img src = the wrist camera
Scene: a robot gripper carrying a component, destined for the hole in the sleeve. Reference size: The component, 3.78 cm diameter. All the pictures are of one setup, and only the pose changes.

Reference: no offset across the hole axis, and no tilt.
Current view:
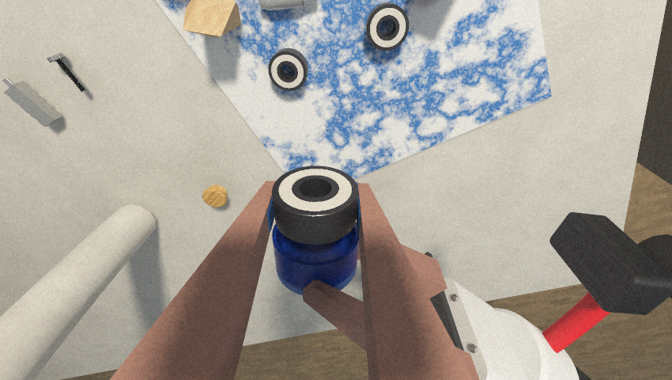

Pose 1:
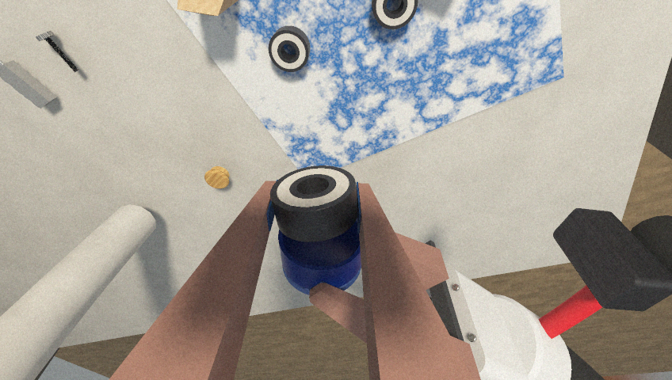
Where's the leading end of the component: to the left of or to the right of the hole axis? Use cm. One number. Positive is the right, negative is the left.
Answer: -0.19
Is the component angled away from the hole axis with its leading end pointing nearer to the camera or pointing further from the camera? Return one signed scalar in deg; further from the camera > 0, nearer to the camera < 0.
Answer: -9.6
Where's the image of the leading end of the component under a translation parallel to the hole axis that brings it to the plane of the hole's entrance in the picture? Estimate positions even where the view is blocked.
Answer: (318,230)

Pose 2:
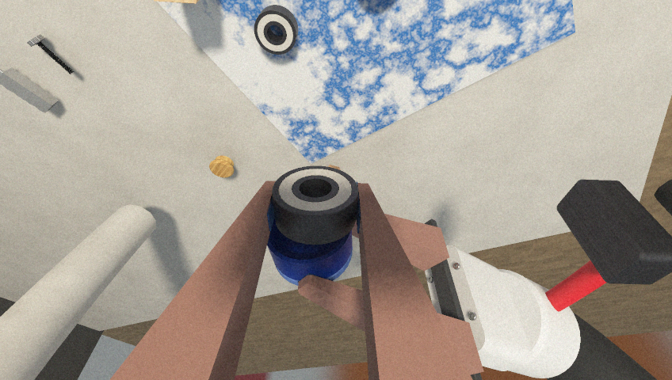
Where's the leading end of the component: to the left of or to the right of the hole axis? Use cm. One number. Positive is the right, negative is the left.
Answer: 0.47
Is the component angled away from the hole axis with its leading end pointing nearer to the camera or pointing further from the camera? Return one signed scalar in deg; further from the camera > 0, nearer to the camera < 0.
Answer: -9.2
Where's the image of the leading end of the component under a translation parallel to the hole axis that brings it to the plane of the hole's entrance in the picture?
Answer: (317,224)
